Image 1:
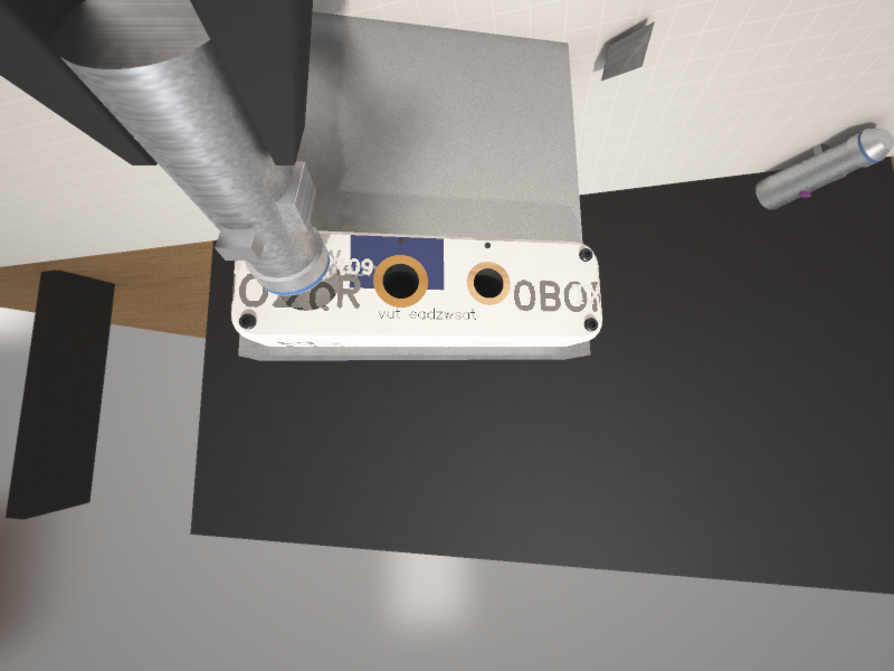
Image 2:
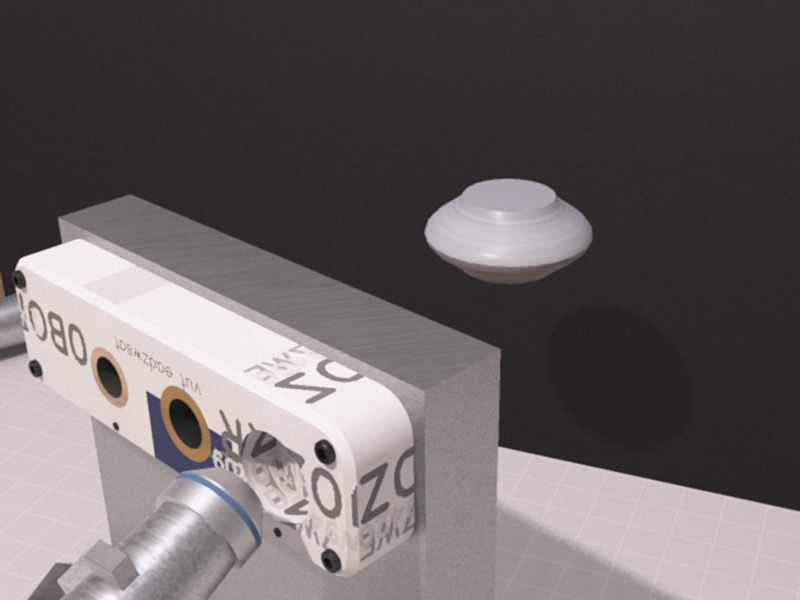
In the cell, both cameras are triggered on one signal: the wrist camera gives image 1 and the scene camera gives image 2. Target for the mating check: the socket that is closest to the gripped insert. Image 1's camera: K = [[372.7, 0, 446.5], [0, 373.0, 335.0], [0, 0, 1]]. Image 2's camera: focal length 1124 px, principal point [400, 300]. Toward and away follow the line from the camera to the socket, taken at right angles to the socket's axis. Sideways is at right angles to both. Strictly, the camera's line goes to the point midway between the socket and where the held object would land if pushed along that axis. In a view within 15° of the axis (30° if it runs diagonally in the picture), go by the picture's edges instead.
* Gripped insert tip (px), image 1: [299, 275]
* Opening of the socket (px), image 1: [307, 278]
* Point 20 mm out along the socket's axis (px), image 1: [288, 255]
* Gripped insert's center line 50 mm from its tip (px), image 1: [188, 93]
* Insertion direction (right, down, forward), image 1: [-0.14, 0.14, 0.98]
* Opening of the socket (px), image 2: [274, 478]
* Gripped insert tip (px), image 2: [237, 490]
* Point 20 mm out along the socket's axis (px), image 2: [188, 526]
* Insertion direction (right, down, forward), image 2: [0.70, -0.33, 0.64]
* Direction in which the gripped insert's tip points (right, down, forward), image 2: [0.56, -0.62, 0.55]
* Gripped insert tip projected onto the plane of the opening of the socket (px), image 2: [273, 470]
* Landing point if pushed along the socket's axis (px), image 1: [306, 284]
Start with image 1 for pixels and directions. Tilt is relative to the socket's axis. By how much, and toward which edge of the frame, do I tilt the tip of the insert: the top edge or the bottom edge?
17.5° toward the top edge
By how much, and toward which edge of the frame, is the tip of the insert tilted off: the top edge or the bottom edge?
17.5° toward the bottom edge
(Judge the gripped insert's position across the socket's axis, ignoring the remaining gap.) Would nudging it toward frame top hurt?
No
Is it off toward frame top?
No
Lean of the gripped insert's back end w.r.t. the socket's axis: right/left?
Left
